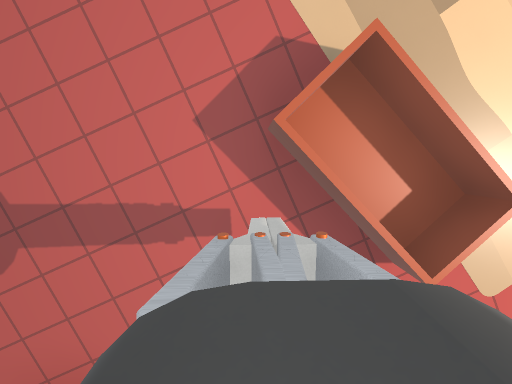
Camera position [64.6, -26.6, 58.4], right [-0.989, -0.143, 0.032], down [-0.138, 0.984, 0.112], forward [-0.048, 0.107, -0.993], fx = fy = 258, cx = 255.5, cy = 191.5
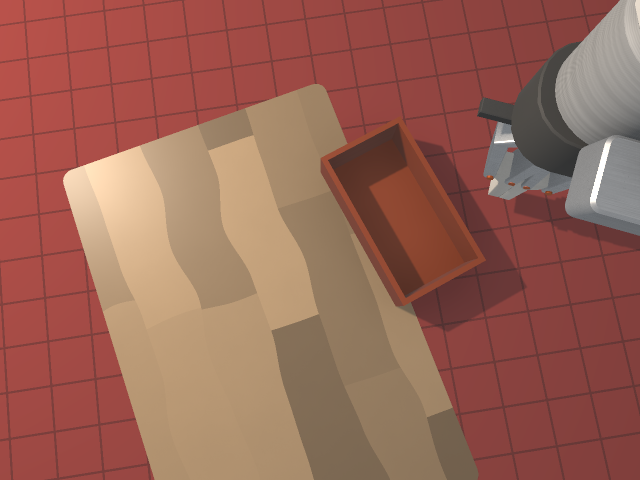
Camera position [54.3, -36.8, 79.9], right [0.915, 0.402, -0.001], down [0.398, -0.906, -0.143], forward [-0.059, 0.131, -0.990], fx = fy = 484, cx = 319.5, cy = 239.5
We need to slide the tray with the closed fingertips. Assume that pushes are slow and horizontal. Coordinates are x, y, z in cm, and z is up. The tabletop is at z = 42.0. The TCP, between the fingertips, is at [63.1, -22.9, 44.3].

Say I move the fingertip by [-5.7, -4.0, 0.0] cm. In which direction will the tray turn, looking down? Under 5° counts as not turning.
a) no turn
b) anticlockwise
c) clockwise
a

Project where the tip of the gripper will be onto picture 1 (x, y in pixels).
[377, 175]

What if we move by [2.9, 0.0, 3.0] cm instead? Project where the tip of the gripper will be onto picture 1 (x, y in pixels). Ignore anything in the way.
[205, 242]

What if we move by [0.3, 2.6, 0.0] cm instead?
[253, 276]

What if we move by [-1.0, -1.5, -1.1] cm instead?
[284, 205]

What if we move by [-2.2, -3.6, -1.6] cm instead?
[307, 172]

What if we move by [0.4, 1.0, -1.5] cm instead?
[255, 240]

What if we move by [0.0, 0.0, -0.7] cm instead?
[265, 229]
